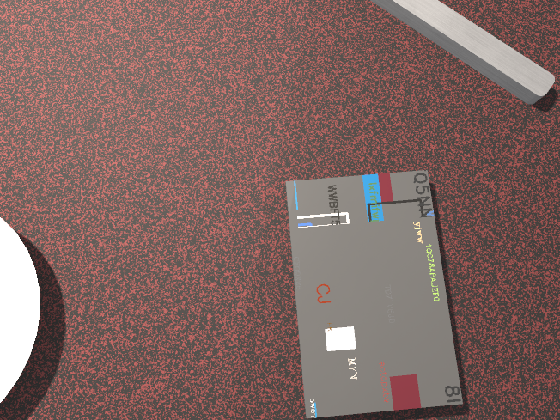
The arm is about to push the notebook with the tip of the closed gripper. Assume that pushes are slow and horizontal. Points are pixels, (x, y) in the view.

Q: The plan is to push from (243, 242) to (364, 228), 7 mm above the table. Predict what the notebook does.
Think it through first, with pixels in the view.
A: In the view, it goes mostly right.
The center of mass is at (368, 287).
The push's line passes above the center of mass.
Pushing right, above the center of mass, turns it clockwise.
Answer: It slides, and turns clockwise by about 30° (seen from above).
